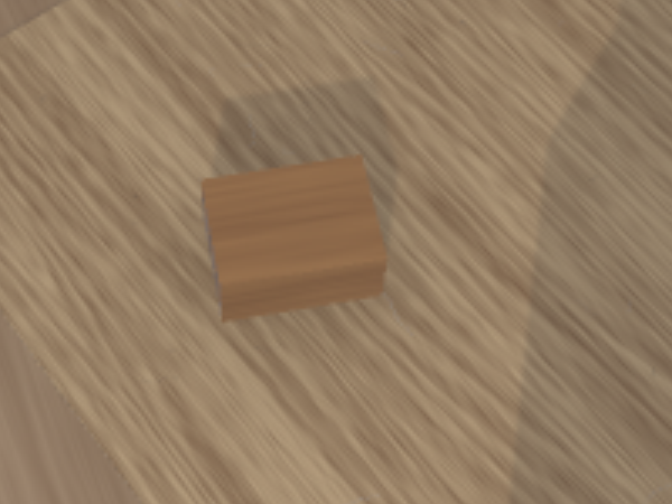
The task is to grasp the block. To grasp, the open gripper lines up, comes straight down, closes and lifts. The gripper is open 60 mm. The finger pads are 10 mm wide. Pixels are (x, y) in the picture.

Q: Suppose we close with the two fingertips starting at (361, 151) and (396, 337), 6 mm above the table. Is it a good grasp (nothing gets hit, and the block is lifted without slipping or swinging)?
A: Yes.
